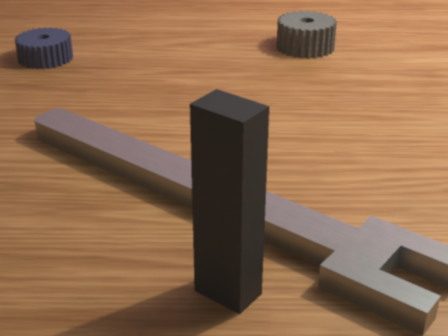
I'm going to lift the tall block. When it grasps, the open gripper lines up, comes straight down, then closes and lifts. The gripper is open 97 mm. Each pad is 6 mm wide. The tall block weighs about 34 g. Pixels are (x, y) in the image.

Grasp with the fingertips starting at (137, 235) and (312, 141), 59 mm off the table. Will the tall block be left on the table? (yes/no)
no
